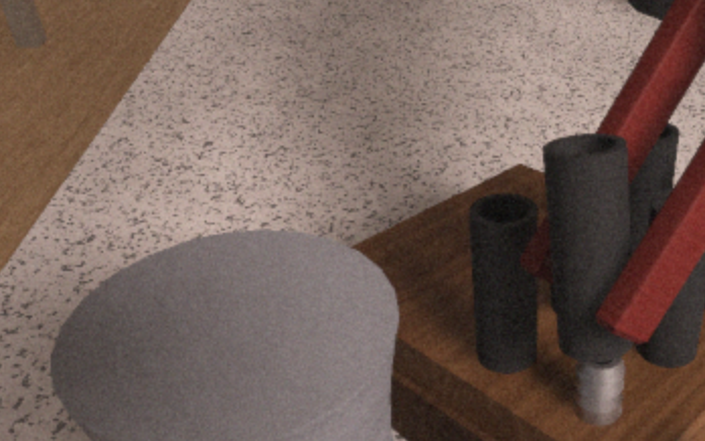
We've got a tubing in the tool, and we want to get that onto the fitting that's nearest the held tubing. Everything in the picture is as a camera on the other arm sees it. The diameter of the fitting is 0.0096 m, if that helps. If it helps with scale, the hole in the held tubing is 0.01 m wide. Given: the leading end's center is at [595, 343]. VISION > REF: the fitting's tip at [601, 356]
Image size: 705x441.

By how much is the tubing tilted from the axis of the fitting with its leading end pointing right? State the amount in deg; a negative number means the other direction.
6
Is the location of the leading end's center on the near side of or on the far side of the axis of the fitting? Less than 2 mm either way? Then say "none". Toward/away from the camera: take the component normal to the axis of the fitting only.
near side
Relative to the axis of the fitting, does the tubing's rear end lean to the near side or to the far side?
far side
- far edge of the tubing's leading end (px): [597, 324]
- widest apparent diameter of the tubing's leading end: 75 px
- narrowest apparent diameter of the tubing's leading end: 38 px
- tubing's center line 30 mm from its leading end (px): [586, 183]
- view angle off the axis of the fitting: 50°
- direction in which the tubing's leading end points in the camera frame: [0.10, 0.89, 0.44]
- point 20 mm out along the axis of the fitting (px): [607, 268]
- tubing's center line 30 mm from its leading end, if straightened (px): [605, 194]
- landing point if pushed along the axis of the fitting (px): [593, 373]
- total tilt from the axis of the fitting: 10°
